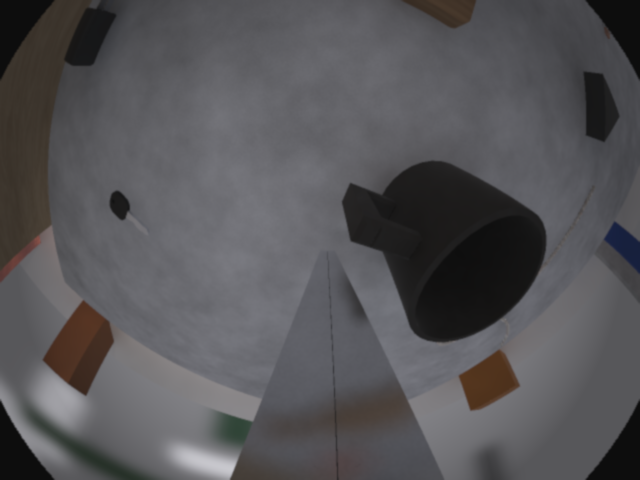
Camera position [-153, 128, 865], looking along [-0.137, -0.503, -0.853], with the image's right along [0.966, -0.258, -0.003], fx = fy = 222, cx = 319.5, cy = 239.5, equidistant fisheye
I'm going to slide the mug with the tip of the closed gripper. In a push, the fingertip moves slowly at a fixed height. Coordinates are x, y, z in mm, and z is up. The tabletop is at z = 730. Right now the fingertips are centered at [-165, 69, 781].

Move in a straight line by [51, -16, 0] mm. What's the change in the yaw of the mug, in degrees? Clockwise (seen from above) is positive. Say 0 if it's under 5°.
0

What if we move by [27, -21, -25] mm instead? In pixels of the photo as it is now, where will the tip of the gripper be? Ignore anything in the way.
[377, 250]

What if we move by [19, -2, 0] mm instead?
[368, 251]

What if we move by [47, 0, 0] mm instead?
[423, 234]

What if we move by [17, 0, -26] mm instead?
[355, 223]

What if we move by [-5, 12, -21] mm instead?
[311, 217]

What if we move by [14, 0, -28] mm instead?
[349, 222]

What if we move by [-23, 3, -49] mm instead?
[289, 216]
